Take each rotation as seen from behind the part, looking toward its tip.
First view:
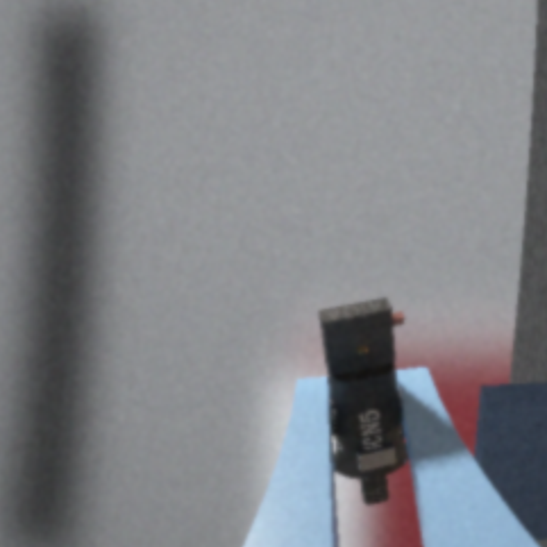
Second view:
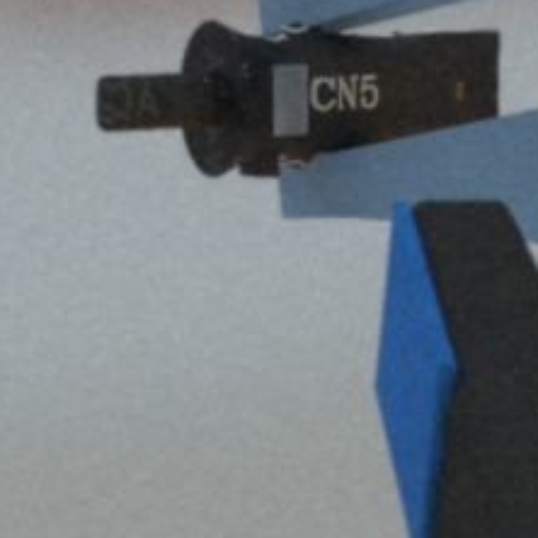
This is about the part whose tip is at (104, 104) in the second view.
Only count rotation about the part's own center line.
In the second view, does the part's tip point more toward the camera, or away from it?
toward

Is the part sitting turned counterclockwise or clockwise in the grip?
counterclockwise

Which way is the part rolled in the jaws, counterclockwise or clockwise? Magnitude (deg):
counterclockwise, 11.0°
